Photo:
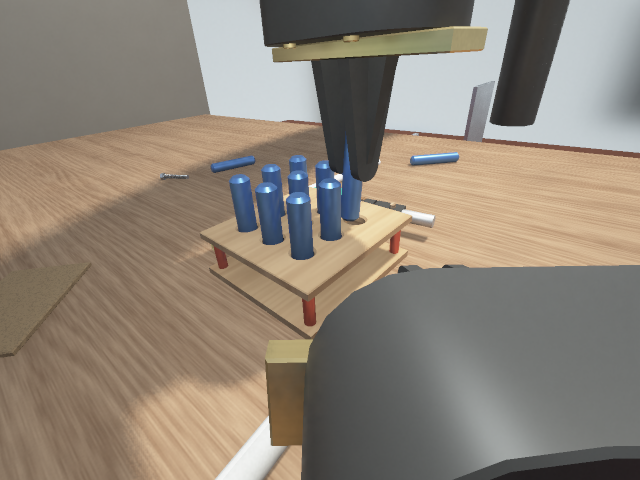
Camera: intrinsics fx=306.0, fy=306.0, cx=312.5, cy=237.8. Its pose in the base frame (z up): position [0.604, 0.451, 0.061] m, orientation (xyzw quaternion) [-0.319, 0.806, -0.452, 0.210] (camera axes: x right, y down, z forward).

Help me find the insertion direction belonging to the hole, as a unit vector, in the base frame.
[0.00, 0.00, -1.00]

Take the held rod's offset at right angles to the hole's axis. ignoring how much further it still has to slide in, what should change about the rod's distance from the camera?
make it farther

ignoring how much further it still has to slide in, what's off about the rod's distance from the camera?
it's too close

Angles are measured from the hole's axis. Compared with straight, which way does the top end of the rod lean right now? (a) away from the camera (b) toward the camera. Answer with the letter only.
a

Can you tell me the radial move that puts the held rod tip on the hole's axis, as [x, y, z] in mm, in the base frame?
[-0.3, -4.3, 0.0]

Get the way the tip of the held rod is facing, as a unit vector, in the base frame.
[-0.01, 0.12, -0.99]

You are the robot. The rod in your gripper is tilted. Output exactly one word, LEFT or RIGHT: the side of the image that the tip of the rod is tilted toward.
LEFT

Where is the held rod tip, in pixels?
(349, 219)

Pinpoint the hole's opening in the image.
(355, 219)

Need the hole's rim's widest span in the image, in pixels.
20 px

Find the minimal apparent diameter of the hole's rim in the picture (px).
9 px

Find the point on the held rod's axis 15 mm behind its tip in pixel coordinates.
(351, 189)

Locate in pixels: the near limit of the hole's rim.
(355, 224)

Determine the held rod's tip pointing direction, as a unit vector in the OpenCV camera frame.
[-0.03, 0.91, 0.42]

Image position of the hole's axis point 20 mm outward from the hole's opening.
(355, 181)

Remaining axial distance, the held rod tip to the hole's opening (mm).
2 mm

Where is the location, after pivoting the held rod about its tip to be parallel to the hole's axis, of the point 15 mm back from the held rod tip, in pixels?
(349, 190)

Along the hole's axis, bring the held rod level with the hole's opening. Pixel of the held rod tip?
(349, 222)
